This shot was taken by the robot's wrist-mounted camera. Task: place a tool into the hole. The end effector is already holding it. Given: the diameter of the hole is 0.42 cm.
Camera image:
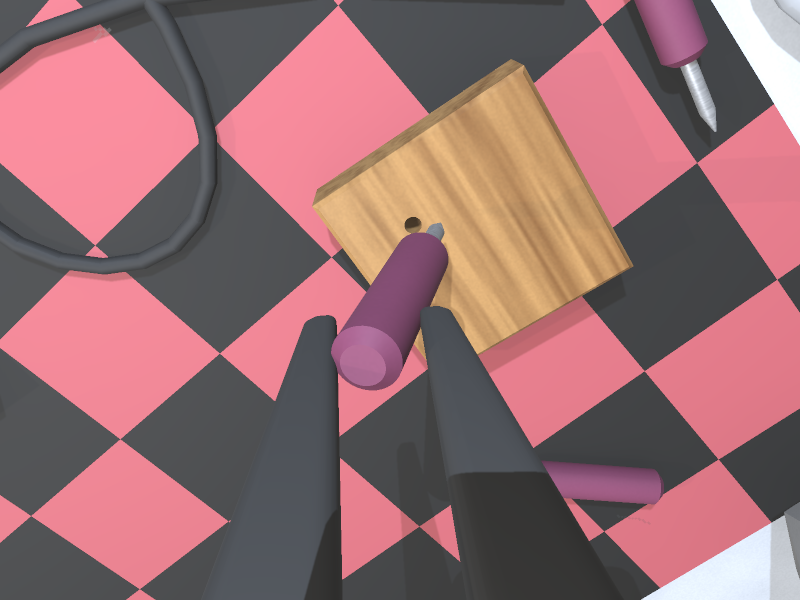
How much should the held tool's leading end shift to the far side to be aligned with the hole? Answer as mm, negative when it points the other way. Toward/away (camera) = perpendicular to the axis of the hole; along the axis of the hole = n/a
2

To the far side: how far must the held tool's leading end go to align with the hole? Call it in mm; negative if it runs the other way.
2

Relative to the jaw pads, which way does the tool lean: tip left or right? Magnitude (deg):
17.5 deg right

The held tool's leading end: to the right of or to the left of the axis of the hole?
right

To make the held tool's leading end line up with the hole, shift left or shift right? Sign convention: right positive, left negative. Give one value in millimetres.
-6

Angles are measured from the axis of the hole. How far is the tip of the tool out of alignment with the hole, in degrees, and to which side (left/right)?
14.9 degrees, right

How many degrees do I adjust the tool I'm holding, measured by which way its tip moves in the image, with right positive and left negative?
-14.9°
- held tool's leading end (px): [440, 223]
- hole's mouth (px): [413, 225]
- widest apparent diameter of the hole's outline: 17 px
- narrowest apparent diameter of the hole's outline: 16 px
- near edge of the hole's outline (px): [411, 217]
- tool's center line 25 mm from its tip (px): [418, 264]
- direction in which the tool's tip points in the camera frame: [0.23, -0.42, 0.88]
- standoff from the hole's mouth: 8 mm
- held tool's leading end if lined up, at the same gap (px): [414, 236]
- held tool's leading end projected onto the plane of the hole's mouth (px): [437, 213]
